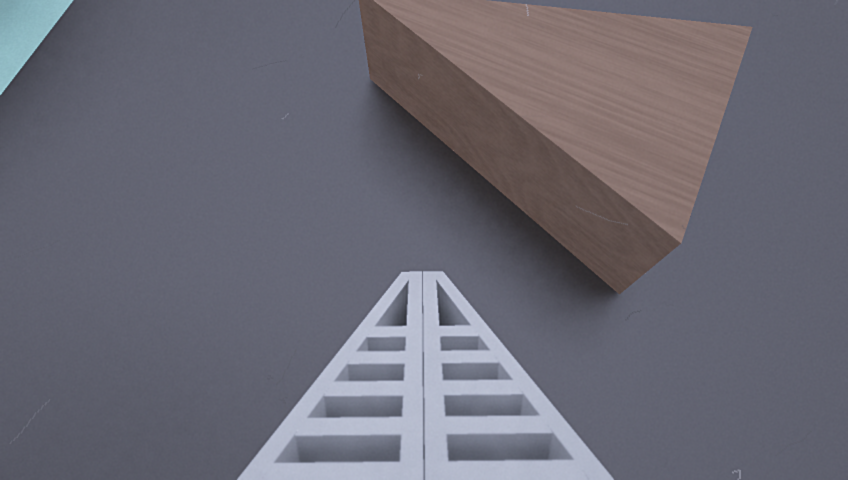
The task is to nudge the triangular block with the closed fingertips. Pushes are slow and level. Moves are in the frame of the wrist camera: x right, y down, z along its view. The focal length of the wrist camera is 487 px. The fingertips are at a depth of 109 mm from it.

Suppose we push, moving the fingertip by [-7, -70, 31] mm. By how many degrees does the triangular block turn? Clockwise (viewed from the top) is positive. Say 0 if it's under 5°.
11

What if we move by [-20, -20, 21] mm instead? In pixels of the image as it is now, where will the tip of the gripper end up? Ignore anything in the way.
[346, 208]

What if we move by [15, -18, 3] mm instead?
[486, 212]
